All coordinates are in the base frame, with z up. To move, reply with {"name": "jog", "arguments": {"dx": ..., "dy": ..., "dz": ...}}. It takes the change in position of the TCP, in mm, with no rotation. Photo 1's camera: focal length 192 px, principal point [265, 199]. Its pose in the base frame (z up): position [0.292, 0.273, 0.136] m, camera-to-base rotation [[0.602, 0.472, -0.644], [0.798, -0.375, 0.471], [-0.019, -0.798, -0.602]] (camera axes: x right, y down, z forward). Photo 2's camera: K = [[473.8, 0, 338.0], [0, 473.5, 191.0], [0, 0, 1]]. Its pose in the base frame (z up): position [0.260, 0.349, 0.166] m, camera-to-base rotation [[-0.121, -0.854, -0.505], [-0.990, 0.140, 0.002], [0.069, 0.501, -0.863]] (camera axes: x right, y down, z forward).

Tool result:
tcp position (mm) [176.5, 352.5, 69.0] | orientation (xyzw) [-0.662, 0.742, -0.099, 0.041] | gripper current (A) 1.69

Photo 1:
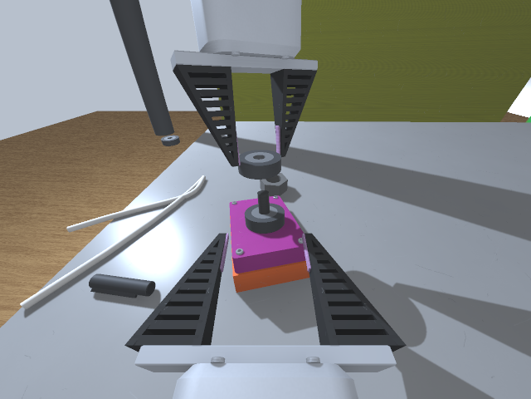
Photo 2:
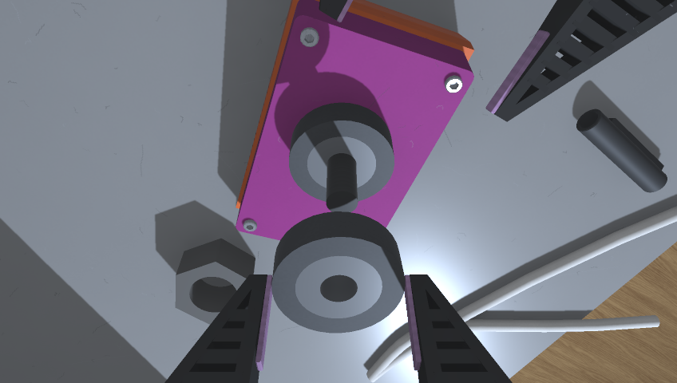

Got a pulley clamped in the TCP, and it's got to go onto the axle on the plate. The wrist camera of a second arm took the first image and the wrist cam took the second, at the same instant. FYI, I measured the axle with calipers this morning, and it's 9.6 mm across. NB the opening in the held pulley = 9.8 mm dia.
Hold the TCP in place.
{"name": "jog", "arguments": {"dx": 0.0, "dy": 0.0, "dz": 0.0}}
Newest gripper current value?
1.69 A
